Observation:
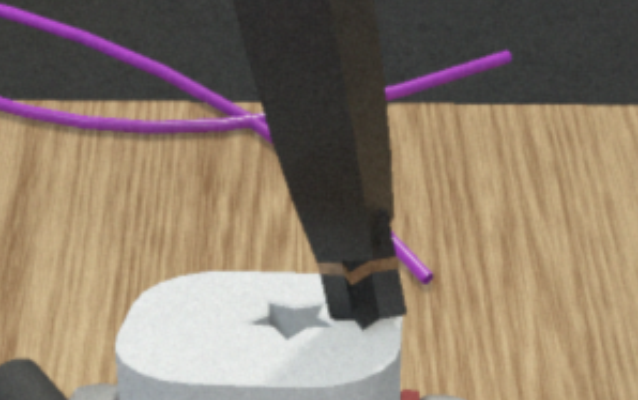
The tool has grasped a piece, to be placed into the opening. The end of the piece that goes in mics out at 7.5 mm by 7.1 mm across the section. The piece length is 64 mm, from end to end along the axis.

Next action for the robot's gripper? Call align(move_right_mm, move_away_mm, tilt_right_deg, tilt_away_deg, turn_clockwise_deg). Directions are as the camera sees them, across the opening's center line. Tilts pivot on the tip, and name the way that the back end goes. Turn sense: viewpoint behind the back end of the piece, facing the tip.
align(-7.3, 0.6, 11, 0, -10)
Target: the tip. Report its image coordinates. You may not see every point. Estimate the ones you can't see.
(371, 312)
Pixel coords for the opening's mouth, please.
(292, 317)
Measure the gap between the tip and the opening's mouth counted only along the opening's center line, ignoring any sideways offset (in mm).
0.9
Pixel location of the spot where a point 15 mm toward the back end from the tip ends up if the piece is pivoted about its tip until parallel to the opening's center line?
(373, 156)
